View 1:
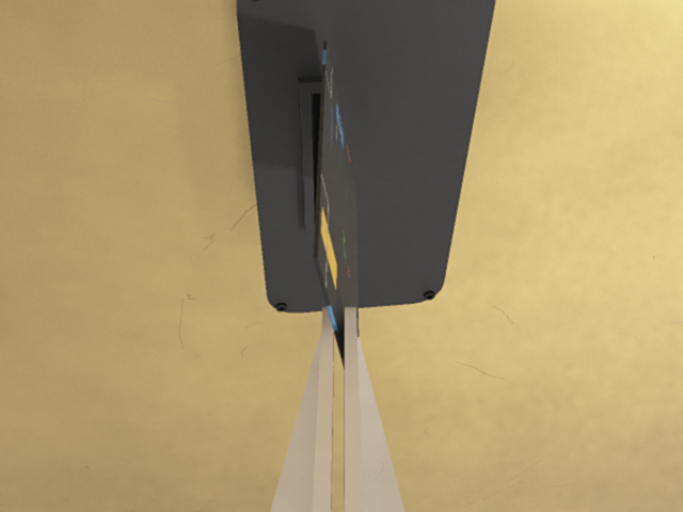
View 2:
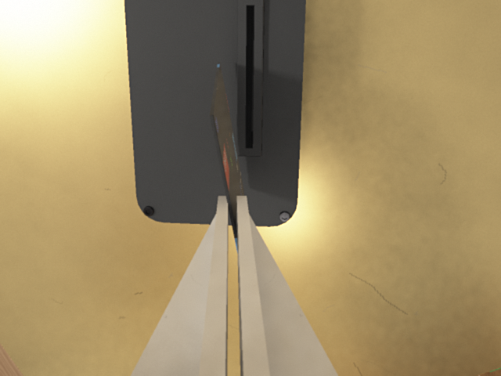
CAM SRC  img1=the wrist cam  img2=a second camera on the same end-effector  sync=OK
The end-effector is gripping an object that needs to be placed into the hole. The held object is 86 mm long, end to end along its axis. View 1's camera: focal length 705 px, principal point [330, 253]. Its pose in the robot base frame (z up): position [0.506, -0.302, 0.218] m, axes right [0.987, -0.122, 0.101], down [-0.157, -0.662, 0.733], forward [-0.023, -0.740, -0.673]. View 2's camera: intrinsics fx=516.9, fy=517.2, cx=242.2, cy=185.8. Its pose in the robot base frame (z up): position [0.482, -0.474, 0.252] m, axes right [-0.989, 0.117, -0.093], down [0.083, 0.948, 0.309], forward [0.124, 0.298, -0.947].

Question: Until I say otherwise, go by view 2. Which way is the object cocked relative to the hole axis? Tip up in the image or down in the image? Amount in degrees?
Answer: 3 deg up
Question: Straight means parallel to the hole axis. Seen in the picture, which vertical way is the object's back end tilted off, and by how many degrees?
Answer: Down, 3°
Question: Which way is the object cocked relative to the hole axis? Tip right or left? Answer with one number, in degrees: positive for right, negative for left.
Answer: -7
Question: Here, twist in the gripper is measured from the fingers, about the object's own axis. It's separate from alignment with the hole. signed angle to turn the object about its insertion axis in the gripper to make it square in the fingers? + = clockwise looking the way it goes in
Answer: +10°
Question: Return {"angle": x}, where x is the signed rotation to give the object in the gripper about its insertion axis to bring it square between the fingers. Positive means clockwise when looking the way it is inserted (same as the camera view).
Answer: {"angle": 10}
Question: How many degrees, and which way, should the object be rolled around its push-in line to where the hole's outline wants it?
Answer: 10° clockwise.
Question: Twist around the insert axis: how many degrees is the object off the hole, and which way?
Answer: 10°, counterclockwise
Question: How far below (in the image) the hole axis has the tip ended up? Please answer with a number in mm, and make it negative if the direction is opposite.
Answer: 19
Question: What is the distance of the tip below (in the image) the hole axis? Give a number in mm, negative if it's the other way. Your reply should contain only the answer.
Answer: 19
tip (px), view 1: [341, 122]
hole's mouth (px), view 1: [318, 166]
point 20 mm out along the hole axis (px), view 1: [323, 209]
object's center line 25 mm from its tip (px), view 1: [341, 172]
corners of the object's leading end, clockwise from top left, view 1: [324, 44], [327, 44], [355, 187], [353, 187]
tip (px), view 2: [231, 128]
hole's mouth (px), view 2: [249, 79]
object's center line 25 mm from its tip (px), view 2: [231, 146]
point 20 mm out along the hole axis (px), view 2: [245, 86]
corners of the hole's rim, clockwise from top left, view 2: [246, 5], [254, 5], [252, 148], [245, 148]
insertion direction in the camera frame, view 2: [0.09, -0.31, 0.95]
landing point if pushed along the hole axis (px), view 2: [232, 127]
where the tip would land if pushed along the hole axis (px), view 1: [340, 116]
